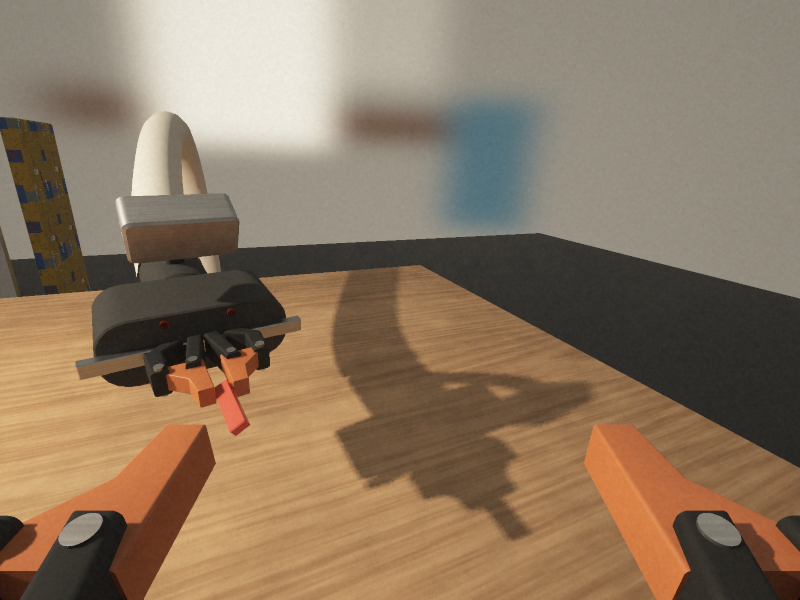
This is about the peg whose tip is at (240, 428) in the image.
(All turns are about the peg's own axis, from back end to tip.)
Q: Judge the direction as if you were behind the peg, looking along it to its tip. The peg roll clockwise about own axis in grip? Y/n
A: Yes
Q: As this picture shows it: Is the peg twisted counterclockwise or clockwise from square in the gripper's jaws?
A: Counterclockwise
